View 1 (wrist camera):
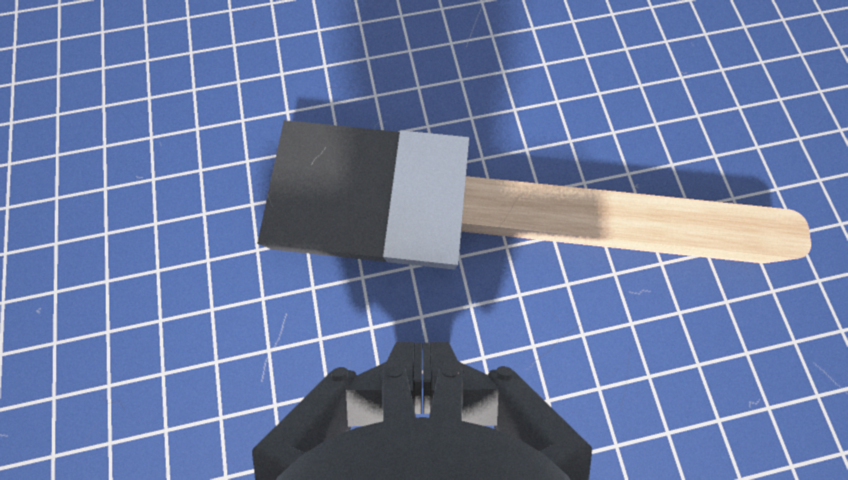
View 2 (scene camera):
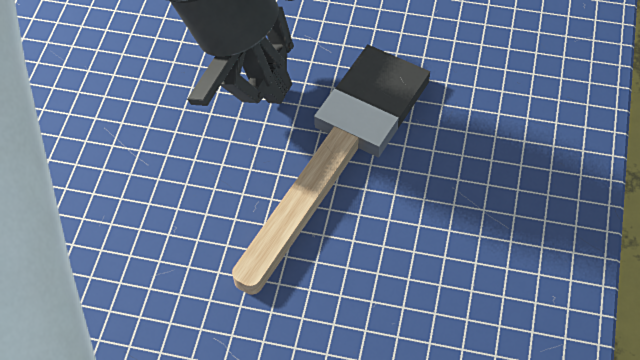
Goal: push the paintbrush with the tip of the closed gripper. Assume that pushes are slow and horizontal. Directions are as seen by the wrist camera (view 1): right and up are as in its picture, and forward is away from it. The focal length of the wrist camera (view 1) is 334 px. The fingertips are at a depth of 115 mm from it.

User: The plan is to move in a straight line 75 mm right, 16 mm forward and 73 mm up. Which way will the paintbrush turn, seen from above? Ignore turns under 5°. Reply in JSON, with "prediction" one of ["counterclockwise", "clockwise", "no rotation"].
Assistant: {"prediction": "counterclockwise"}

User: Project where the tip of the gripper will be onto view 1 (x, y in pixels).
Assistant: (612, 156)

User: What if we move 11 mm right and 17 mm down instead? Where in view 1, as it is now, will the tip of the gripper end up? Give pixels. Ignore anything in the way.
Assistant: (453, 406)

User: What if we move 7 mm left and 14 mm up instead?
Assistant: (403, 316)
